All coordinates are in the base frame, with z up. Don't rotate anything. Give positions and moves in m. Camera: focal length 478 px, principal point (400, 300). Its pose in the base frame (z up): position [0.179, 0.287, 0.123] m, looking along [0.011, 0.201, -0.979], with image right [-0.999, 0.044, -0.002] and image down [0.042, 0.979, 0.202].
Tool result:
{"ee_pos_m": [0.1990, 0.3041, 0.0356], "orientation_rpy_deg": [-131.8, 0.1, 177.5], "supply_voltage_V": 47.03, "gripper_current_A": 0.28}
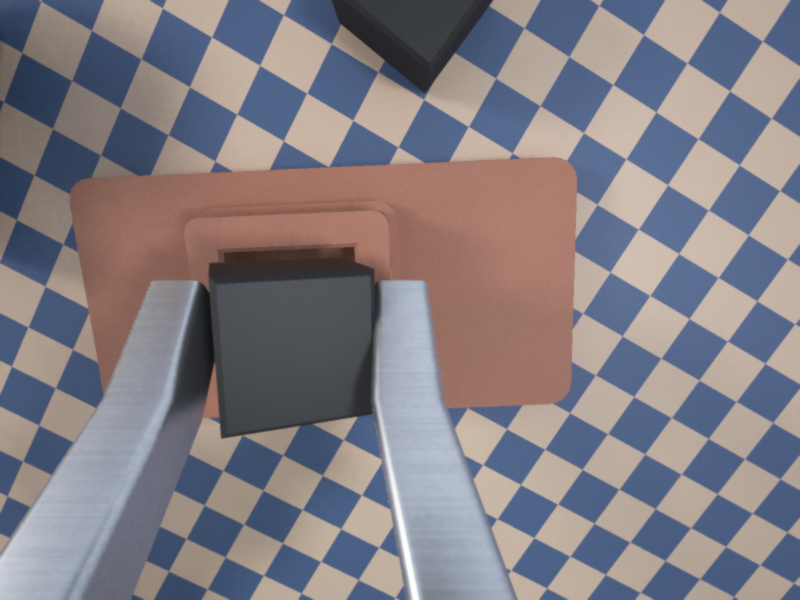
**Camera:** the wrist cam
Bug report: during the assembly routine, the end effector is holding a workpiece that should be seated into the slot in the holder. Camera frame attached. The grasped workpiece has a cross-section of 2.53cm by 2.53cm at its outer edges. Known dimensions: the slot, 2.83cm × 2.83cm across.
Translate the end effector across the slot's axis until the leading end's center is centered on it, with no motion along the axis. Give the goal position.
[0.1989, 0.3047, 0.0356]
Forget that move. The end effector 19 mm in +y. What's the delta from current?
[0.0000, 0.0190, 0.0000]
